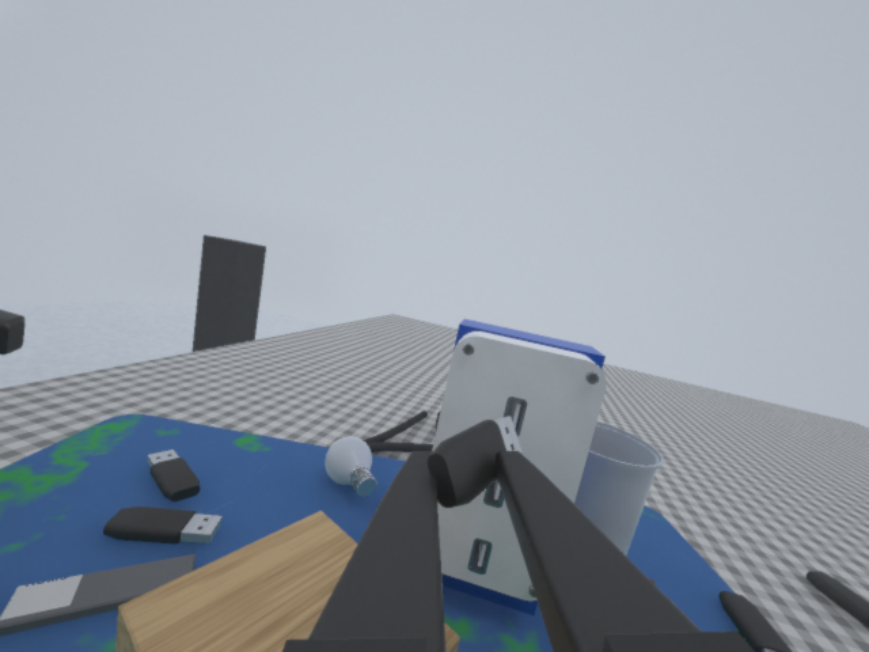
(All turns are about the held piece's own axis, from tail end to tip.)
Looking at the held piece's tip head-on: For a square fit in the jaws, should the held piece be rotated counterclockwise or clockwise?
Counterclockwise
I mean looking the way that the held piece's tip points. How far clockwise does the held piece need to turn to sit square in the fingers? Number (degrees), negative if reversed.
20
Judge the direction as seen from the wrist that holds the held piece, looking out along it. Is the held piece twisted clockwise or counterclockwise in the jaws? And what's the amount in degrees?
20° counterclockwise
